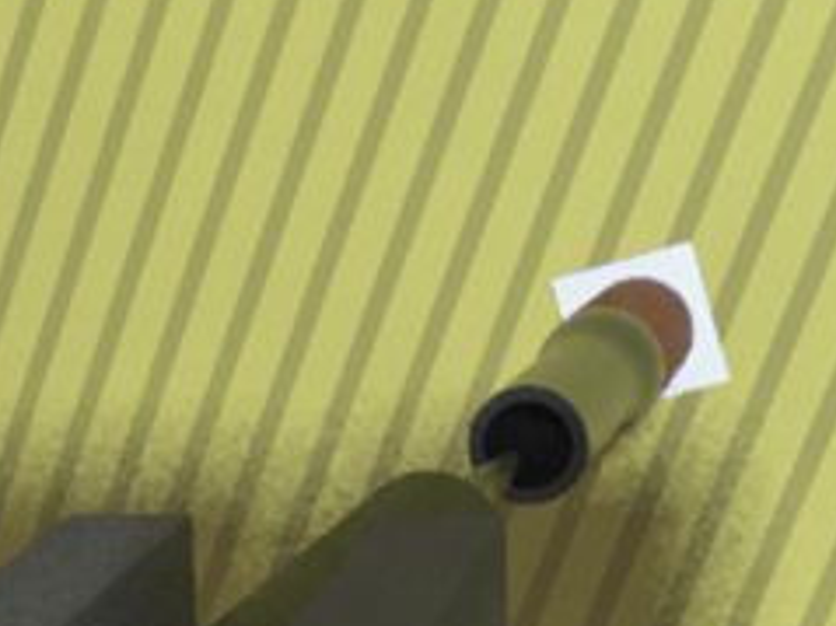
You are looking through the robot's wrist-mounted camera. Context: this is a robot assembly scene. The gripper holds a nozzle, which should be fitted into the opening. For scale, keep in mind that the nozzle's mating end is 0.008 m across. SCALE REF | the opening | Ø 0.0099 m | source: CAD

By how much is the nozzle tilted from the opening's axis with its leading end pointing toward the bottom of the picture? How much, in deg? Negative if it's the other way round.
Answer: 0
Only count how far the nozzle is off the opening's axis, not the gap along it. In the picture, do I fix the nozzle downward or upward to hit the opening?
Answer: Fix it upward in the picture.
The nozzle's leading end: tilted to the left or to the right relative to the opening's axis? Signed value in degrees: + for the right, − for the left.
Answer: 0
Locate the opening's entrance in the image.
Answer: (527, 445)
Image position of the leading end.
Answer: (511, 459)
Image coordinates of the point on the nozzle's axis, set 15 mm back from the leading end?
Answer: (488, 482)
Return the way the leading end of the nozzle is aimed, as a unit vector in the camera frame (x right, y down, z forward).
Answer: [0.00, -0.07, 1.00]
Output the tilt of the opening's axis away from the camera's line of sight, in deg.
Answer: 12
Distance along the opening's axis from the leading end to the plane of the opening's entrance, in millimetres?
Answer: Unclear from nearly end-on: roughly 0 to 8 mm. A side view would settle it.
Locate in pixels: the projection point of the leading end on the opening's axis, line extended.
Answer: (523, 449)
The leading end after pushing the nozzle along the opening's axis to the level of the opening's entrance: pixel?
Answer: (515, 455)
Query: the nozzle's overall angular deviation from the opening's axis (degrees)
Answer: 0
